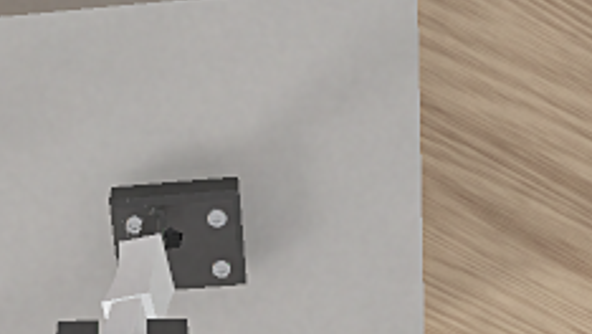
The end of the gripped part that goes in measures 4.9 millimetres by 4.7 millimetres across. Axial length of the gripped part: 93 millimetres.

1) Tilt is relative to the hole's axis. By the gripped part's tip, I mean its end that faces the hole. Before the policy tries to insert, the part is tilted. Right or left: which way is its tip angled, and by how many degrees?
Right, 2 degrees
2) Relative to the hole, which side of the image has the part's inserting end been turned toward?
Right
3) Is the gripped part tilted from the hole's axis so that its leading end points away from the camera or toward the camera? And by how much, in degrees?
Away, 4°
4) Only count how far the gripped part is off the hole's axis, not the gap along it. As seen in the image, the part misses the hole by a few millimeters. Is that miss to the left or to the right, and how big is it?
To the left, 3.5 mm
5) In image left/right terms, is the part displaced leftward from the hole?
Yes
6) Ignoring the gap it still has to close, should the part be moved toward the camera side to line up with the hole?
No
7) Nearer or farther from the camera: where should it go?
farther
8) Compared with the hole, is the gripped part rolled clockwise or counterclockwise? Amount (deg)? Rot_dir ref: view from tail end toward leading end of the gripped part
Hard to tell from this view: somewhere between 13° clockwise and 17° counterclockwise. A closer look or another angle would help.
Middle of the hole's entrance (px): (171, 238)
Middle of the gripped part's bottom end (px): (156, 217)
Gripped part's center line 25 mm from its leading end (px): (149, 254)
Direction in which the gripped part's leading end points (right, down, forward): [0.06, -0.30, 0.95]
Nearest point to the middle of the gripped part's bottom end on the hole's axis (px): (170, 240)
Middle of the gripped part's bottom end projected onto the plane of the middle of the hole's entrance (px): (156, 216)
